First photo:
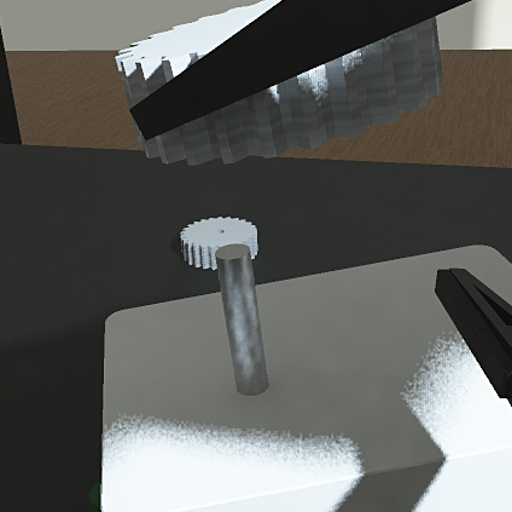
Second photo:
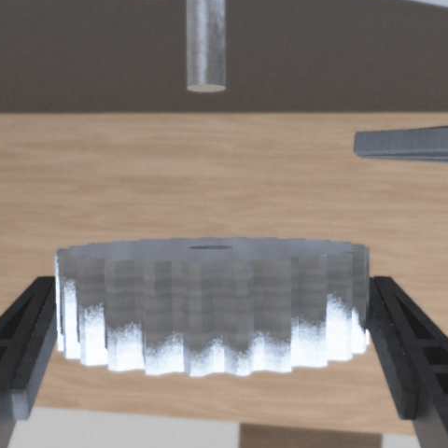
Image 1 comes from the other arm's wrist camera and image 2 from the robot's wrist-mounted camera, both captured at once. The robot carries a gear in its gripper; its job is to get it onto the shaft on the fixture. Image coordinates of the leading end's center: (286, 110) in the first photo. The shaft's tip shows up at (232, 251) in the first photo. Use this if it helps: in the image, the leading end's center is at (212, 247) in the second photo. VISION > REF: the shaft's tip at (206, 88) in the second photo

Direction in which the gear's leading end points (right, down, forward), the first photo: [0.23, 0.89, 0.40]
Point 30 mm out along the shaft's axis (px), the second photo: (206, 241)
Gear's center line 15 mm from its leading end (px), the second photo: (213, 331)
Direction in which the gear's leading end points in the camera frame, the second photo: [-0.01, -0.99, -0.12]
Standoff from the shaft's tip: 31 mm
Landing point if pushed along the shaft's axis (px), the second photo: (212, 68)
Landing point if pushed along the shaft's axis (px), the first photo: (302, 264)
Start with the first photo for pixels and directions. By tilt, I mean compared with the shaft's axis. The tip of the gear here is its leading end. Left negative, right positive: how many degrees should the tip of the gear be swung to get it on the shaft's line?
-5°
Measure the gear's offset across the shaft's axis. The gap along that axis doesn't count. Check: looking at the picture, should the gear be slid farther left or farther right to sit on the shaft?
Farther left
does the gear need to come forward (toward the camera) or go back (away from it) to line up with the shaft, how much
back, 10 mm
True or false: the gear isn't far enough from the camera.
True
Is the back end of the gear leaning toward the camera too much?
No
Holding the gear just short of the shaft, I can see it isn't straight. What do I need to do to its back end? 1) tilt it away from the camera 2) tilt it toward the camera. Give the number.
2
